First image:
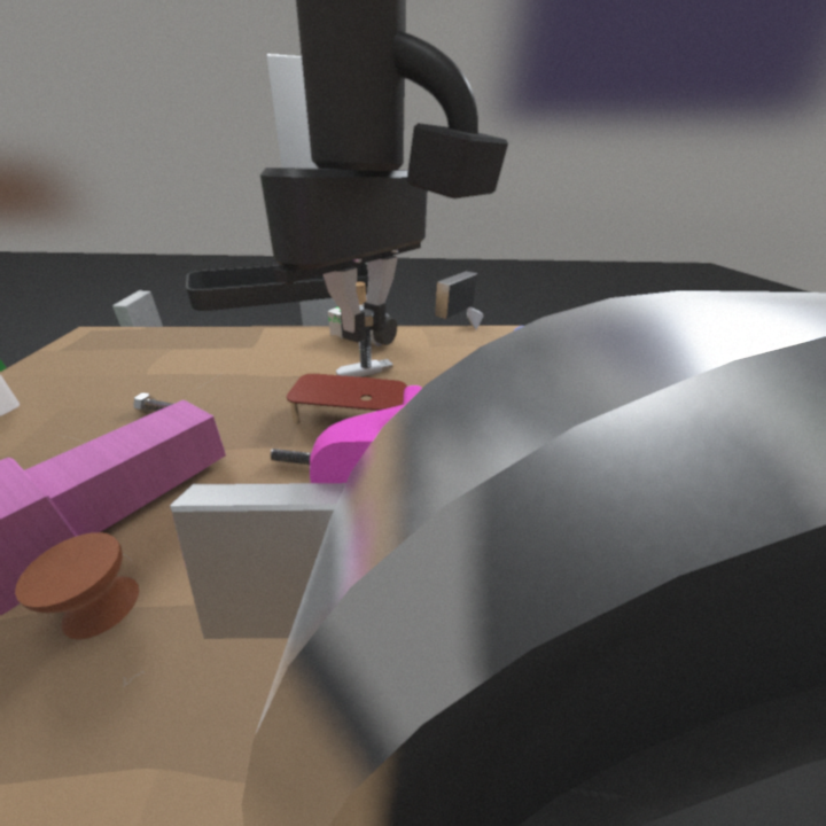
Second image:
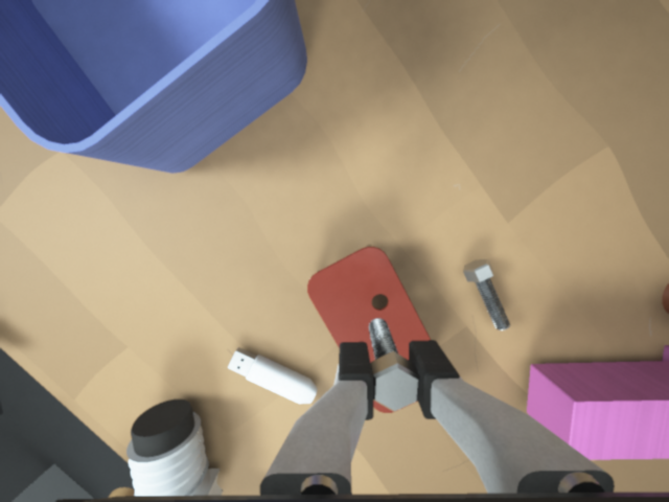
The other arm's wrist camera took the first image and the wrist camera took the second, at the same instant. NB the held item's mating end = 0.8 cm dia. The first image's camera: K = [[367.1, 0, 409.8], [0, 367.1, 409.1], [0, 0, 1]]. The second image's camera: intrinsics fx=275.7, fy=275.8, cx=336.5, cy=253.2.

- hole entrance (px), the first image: [366, 397]
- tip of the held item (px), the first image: [365, 366]
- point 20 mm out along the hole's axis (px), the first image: [365, 372]
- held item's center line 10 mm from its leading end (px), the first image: [365, 353]
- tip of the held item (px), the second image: [378, 326]
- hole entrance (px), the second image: [380, 302]
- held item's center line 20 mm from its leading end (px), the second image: [385, 353]
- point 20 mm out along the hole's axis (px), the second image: [386, 319]
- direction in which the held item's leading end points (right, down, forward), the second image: [0.02, -0.17, 0.98]
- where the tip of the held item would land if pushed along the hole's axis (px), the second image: [372, 307]
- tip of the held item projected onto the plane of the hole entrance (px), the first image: [366, 394]
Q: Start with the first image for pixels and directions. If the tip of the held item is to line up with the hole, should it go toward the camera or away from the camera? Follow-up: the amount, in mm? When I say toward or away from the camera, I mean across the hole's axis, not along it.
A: 4.3 mm toward
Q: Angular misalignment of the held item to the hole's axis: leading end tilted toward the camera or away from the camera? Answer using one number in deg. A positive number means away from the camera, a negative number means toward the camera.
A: 0
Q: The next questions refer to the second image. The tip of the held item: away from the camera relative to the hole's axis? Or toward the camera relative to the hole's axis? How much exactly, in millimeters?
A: 1.1 mm away
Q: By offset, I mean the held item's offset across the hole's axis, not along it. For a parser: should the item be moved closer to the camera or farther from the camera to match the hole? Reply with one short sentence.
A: It should be moved closer to the camera.
